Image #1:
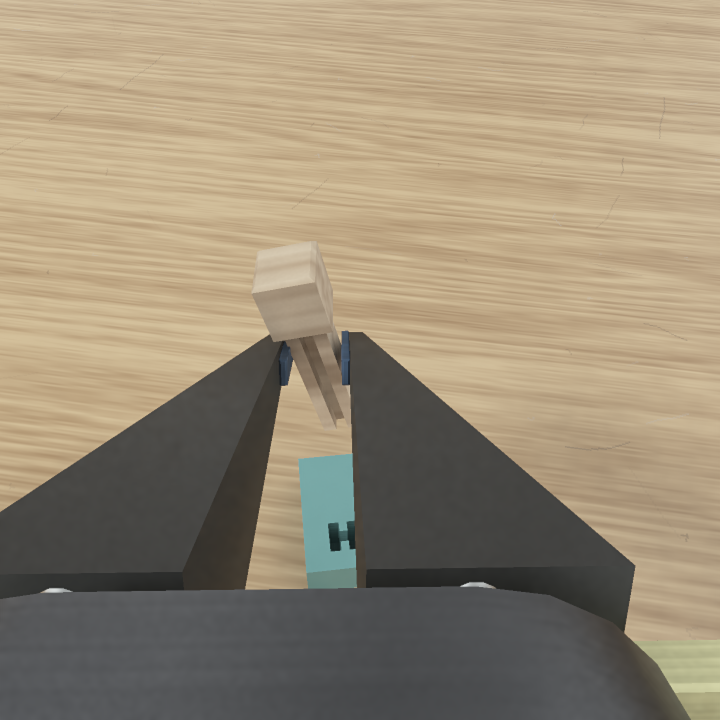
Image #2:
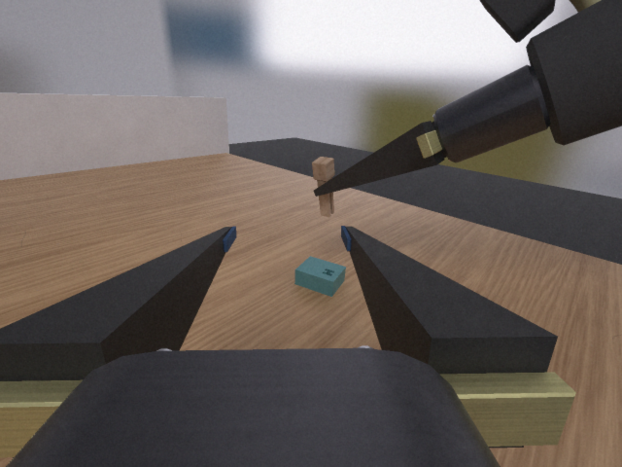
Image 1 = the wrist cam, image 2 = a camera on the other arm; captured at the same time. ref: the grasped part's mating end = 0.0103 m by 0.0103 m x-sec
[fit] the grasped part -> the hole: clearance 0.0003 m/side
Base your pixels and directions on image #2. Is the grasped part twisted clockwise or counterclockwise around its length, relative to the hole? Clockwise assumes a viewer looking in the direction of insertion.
clockwise
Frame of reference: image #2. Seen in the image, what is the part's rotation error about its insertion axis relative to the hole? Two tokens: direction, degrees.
clockwise 6
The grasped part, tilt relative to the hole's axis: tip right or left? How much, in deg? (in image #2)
8 degrees right
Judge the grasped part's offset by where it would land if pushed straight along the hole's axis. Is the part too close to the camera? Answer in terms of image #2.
No.
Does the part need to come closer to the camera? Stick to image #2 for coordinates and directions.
Yes.
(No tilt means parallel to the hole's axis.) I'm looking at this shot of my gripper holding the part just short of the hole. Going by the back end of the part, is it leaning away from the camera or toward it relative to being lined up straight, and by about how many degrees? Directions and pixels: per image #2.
Toward the camera, 11°
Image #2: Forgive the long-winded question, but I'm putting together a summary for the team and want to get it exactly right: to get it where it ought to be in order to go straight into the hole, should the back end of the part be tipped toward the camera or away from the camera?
Away
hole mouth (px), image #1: (344, 535)
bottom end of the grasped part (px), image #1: (342, 413)
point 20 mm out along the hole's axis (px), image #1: (344, 510)
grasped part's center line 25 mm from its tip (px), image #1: (320, 357)
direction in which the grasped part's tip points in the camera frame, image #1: [0.21, 0.66, 0.72]
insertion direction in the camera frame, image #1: [-0.02, 0.64, 0.77]
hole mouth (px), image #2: (328, 272)
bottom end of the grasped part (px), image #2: (327, 213)
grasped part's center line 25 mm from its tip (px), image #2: (325, 191)
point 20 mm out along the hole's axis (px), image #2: (330, 256)
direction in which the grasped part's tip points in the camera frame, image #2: [0.11, 0.81, 0.58]
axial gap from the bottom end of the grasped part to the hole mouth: 0.0668 m
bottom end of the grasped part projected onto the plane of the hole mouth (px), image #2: (322, 270)
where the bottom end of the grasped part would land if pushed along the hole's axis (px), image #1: (342, 518)
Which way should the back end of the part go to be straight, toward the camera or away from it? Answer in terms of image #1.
Toward the camera, by 2°.
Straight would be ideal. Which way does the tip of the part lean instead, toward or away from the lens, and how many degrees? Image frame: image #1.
Toward the lens, 2°
